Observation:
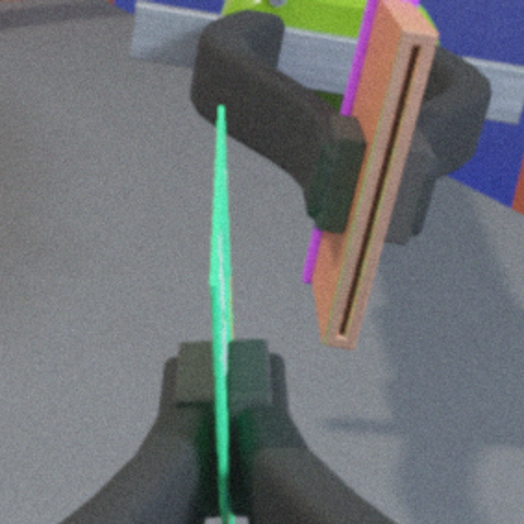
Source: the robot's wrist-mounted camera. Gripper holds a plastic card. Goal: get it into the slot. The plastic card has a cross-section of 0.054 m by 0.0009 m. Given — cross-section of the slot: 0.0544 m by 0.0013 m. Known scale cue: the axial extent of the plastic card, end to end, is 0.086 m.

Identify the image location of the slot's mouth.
(376, 200)
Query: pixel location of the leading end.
(227, 253)
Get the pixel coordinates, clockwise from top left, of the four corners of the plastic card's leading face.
(219, 114), (224, 113), (234, 379), (229, 379)
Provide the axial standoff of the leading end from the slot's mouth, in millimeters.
2.0 mm
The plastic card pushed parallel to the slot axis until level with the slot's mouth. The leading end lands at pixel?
(227, 250)
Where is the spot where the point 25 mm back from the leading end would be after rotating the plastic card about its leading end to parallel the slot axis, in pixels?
(226, 305)
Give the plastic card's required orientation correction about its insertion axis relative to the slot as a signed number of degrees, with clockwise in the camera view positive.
13°
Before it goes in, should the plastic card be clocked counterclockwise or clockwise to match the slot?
clockwise
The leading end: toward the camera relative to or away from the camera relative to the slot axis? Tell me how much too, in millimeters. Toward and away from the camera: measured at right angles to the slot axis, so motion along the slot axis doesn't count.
away, 4.3 mm
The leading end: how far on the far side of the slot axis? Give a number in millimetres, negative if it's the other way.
4.3
